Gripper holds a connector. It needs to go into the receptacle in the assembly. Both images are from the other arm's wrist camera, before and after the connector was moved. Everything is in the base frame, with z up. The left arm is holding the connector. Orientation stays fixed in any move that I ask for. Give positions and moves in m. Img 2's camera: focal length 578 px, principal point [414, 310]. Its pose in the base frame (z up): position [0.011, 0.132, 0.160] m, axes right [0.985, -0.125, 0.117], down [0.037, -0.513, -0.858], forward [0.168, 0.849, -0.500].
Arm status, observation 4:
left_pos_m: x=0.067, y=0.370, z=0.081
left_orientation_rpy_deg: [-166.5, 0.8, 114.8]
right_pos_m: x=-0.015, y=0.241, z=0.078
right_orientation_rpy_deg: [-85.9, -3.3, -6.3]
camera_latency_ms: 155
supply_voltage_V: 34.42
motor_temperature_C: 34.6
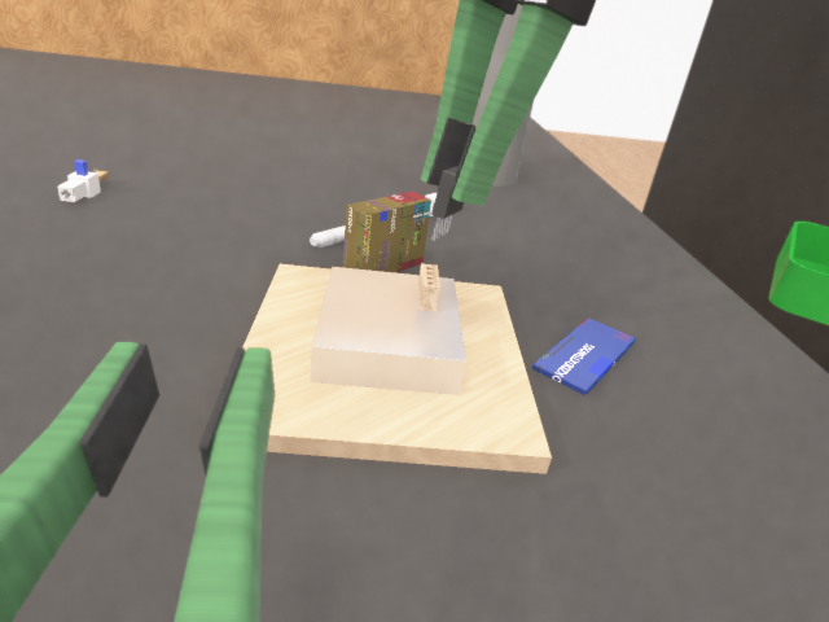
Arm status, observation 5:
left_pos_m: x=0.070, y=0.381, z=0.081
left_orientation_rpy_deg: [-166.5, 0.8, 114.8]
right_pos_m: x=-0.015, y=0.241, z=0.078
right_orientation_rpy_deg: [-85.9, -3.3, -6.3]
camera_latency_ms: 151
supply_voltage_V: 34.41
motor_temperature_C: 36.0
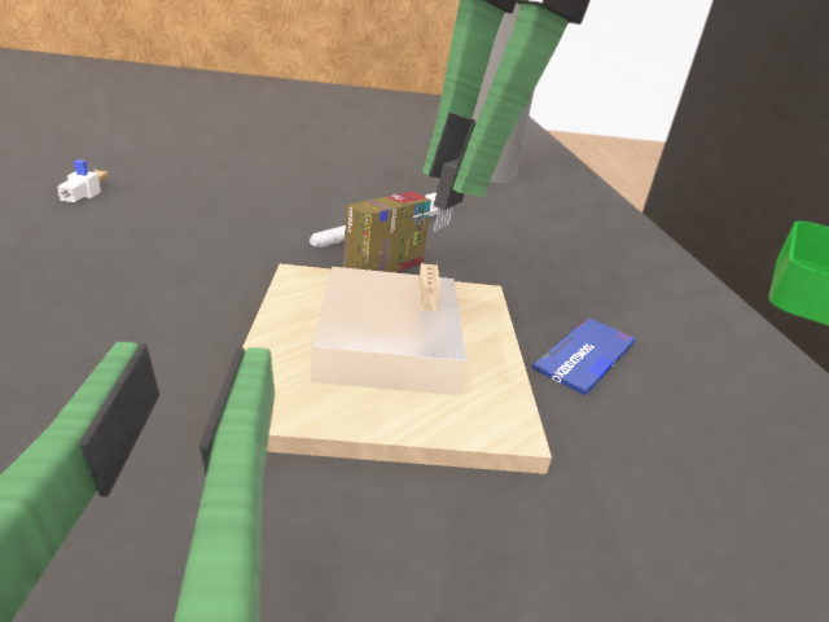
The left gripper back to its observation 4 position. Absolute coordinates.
x=0.067, y=0.370, z=0.081

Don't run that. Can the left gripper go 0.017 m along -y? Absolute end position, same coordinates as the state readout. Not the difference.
x=0.070, y=0.364, z=0.081
